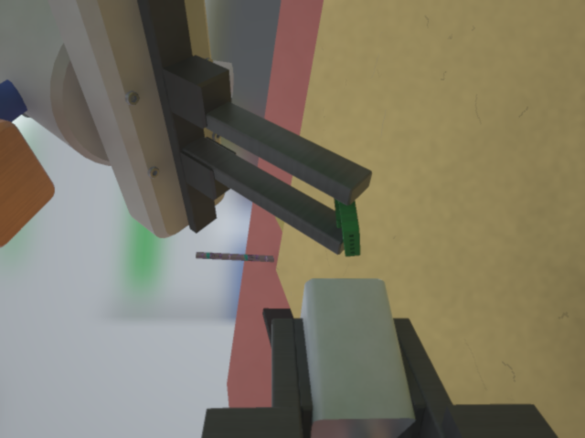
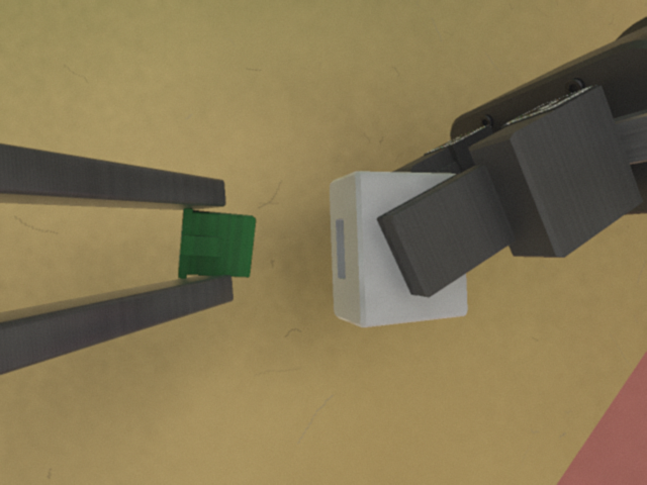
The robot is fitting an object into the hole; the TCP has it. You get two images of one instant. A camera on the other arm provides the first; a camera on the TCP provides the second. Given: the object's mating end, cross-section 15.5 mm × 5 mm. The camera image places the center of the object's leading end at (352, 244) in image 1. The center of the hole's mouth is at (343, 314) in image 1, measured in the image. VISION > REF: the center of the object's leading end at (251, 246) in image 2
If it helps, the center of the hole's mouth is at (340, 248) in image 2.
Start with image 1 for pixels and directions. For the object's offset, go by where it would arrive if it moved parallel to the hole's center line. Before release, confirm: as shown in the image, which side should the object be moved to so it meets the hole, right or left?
Left

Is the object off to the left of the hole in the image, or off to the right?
It's off to the right.

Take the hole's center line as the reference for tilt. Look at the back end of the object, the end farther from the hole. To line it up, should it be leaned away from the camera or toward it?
Away

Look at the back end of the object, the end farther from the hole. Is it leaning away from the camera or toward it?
Toward it

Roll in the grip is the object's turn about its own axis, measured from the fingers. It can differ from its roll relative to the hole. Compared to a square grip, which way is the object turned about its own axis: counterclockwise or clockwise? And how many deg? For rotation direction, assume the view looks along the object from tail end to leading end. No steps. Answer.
Clockwise, 12°

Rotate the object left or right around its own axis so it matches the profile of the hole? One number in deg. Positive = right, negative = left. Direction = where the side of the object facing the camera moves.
12
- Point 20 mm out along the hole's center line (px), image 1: (335, 254)
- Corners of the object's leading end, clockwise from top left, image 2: (253, 215), (256, 218), (250, 278), (246, 273)
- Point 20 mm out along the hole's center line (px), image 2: (265, 252)
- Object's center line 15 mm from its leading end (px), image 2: (190, 242)
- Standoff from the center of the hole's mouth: 22.5 mm
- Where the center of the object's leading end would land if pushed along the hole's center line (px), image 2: (332, 243)
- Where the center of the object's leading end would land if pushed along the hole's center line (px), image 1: (363, 311)
